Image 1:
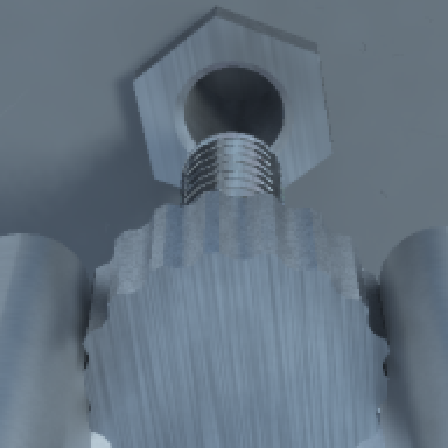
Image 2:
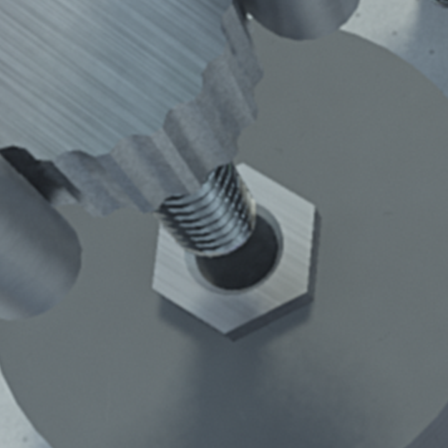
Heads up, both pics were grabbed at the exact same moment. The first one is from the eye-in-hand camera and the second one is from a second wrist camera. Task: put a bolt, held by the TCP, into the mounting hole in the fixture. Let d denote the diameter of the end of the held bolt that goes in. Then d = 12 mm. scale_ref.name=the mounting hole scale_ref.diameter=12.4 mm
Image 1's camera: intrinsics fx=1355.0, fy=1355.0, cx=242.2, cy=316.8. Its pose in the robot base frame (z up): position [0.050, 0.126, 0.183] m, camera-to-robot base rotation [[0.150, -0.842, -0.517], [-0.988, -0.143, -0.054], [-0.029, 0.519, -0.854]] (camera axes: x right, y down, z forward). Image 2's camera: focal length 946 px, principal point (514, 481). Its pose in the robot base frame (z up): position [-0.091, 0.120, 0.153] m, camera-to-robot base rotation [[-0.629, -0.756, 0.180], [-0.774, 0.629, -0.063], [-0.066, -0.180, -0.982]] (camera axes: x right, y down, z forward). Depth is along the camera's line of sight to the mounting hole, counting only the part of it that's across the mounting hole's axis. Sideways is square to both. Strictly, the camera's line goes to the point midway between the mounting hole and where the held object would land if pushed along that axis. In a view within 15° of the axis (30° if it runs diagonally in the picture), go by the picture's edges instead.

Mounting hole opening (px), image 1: (233, 118)
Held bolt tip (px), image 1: (231, 175)
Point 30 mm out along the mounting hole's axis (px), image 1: (223, 232)
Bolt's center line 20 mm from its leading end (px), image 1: (233, 267)
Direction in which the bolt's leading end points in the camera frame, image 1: [-0.01, -0.56, 0.83]
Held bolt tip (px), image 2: (212, 216)
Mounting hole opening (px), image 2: (233, 246)
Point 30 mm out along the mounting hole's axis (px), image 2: (138, 134)
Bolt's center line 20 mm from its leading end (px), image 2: (155, 134)
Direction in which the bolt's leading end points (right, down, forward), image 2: [0.00, 0.18, 0.98]
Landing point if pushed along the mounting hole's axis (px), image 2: (244, 254)
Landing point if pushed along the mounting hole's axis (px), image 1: (235, 133)
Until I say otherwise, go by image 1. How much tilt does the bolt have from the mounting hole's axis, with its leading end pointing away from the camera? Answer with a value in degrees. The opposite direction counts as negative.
-3
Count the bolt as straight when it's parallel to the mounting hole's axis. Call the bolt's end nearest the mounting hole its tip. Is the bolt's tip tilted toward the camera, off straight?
Yes.
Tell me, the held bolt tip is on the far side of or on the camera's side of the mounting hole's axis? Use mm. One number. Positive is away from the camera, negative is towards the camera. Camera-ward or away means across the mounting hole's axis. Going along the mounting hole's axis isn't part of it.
+2.1
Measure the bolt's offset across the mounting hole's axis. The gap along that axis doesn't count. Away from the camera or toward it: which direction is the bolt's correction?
Toward the camera.
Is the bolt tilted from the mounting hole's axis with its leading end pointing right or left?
Left
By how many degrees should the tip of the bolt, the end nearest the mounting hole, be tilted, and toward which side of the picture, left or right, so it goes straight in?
3° to the right
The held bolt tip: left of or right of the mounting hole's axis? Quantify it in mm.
Right, 0.3 mm
